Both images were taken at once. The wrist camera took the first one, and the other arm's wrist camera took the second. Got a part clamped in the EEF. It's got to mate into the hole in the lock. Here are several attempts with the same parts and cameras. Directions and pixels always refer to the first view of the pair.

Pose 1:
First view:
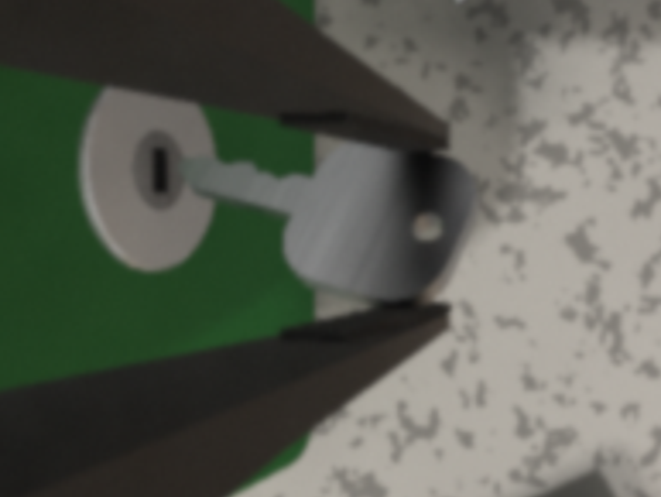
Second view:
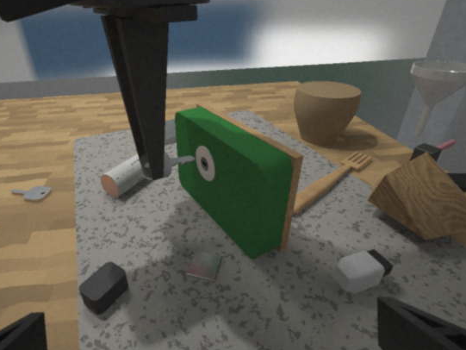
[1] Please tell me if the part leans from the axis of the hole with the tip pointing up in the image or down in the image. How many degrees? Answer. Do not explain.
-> 14 deg up

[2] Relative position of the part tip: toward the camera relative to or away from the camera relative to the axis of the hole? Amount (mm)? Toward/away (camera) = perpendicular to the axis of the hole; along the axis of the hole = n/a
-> 7.1 mm toward

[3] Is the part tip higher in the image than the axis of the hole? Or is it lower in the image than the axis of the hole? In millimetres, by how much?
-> 0.3 mm higher

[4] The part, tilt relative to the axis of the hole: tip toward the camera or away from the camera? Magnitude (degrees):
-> 1 deg away

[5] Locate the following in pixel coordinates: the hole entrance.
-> (159, 170)

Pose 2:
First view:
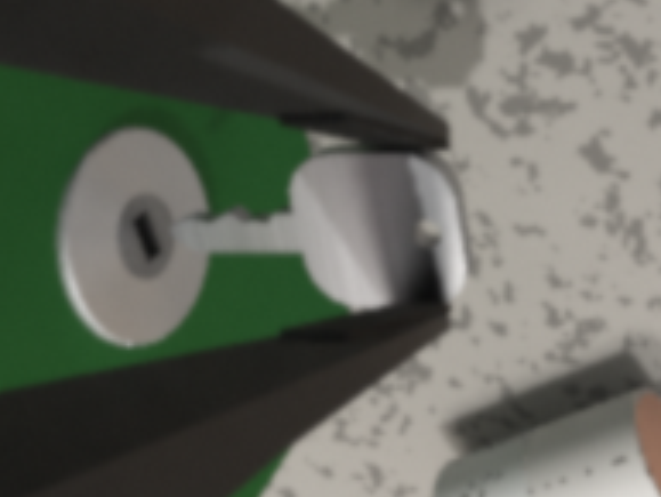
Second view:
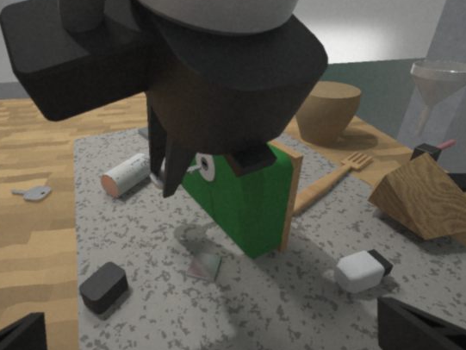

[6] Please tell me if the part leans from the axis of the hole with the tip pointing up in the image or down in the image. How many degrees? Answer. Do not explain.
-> 0 deg

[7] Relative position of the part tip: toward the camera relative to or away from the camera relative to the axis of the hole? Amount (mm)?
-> 1.7 mm away

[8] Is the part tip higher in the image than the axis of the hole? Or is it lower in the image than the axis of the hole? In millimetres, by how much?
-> 1.1 mm higher

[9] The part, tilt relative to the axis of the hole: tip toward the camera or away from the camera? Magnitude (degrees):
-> 0 deg

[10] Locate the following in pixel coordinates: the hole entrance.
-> (147, 236)

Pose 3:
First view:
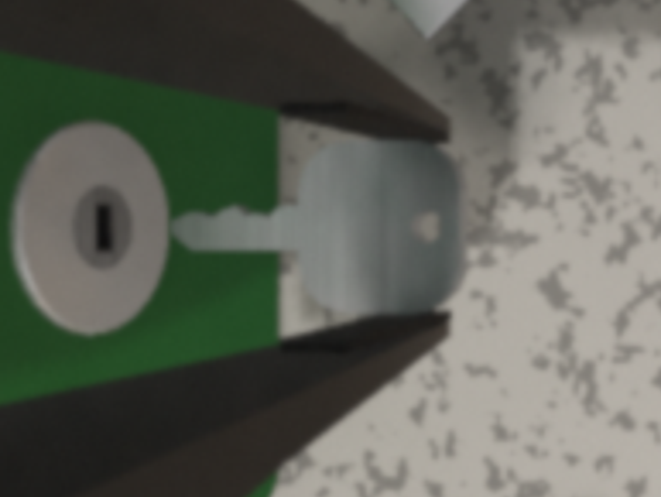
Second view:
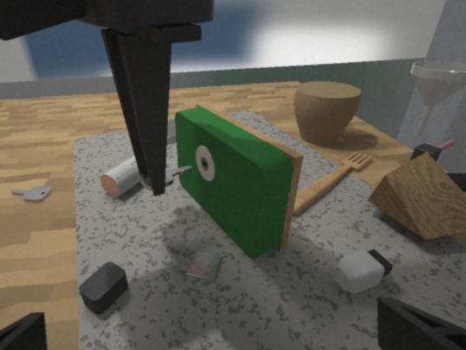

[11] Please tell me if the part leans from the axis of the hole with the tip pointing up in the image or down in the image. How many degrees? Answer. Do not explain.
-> 0 deg

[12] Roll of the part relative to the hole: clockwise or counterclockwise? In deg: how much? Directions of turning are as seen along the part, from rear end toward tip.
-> 0 deg

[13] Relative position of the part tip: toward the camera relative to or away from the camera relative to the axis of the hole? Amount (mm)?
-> 0.0 mm

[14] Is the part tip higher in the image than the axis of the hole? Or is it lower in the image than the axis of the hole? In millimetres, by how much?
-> 0.0 mm

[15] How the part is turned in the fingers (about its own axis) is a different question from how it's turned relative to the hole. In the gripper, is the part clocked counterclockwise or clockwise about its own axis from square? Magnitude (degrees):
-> 0 deg

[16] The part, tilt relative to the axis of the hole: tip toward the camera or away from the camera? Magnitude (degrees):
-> 0 deg

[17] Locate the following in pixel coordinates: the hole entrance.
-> (103, 227)

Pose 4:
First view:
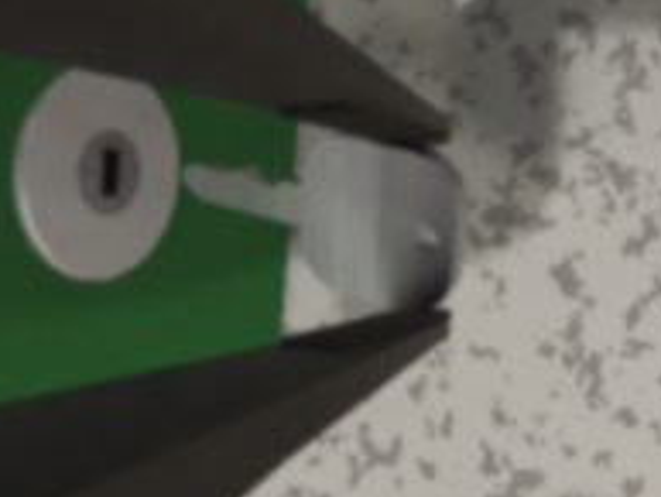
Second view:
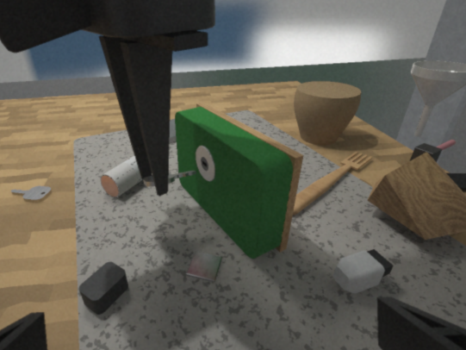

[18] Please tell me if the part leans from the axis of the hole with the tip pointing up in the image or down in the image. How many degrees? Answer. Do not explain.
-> 9 deg up

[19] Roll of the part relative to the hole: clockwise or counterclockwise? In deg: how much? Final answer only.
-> 20 deg counterclockwise

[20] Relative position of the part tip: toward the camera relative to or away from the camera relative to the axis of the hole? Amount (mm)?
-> 4.4 mm away

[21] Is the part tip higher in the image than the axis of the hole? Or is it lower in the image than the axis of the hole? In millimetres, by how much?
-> 1.1 mm higher

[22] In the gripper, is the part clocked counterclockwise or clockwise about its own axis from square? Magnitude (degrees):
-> 20 deg counterclockwise

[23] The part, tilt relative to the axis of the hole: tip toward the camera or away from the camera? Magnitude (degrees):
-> 2 deg away

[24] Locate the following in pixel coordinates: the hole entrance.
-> (110, 172)

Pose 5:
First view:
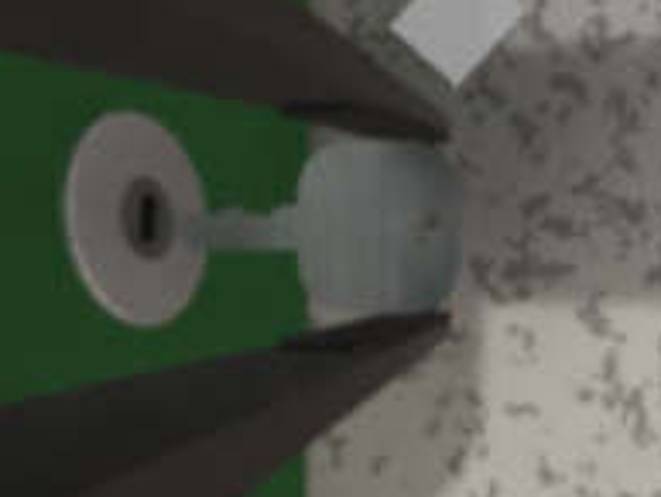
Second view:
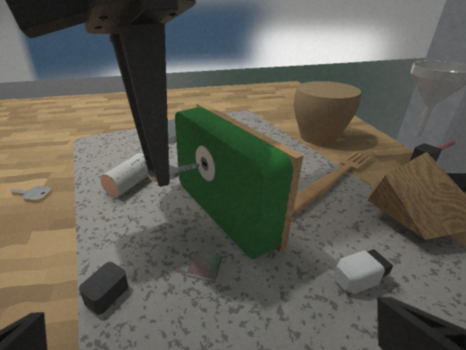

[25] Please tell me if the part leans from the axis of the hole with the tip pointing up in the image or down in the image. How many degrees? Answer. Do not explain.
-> 5 deg up

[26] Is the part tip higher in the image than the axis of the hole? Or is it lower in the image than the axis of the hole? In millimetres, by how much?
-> 1.8 mm lower

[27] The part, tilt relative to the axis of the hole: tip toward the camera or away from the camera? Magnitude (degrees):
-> 2 deg away

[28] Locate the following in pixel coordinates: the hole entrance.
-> (148, 218)
